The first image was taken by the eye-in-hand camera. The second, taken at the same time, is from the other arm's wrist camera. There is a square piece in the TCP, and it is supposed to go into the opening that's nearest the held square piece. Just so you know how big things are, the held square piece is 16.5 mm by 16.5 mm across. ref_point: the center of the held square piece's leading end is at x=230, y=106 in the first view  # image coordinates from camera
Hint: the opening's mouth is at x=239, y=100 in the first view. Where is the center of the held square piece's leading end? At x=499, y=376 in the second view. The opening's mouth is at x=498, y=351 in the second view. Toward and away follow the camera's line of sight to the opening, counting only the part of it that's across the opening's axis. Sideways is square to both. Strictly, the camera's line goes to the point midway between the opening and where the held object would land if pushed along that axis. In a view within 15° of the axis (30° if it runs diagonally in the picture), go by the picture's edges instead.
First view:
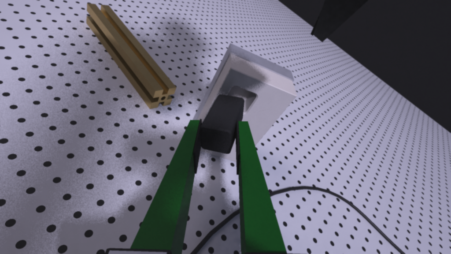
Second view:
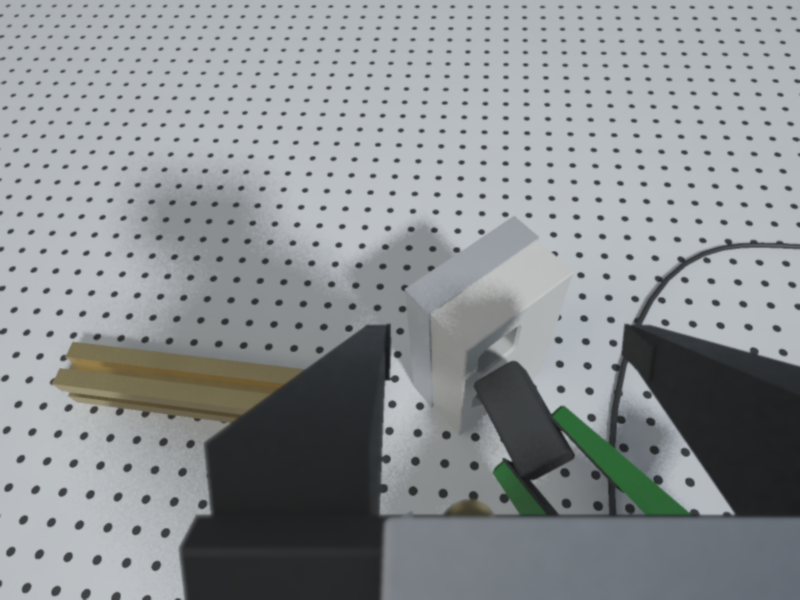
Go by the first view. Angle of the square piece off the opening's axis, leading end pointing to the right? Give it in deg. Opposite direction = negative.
+14

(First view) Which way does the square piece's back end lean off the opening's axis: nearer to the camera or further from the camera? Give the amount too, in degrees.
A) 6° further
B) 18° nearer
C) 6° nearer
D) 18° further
C

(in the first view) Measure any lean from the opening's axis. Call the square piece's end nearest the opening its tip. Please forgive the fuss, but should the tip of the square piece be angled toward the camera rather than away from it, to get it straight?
Yes

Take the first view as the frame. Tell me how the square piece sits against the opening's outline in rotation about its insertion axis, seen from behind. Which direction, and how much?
Counterclockwise, 24 degrees

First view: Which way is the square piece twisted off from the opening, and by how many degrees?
Counterclockwise, 24°

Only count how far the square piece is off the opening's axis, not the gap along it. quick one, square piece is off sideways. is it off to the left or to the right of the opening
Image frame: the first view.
to the left

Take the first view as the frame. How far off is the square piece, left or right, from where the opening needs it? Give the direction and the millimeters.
5.5 mm left
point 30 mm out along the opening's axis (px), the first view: x=240, y=134
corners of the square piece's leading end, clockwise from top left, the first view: x=219, y=94, x=243, y=98, x=241, y=118, x=219, y=114
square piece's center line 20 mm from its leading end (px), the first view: x=222, y=126
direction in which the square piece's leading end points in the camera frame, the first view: [0.26, -0.60, 0.76]
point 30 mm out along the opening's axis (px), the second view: x=563, y=418
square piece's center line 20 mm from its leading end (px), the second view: x=528, y=429
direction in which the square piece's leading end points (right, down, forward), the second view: [-0.38, -0.78, 0.50]
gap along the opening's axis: 6.3 mm
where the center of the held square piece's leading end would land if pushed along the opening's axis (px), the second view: x=486, y=363
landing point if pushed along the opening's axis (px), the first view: x=230, y=100
